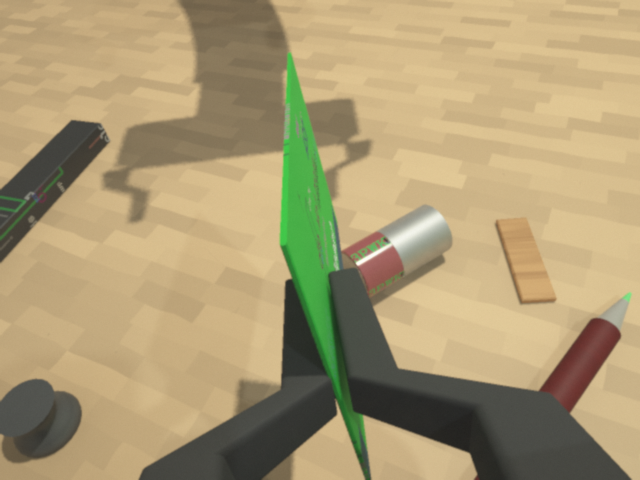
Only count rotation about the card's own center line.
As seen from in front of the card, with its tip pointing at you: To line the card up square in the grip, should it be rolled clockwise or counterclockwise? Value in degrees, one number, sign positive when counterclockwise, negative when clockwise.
6

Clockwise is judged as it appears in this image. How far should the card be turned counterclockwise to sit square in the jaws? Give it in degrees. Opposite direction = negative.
-6
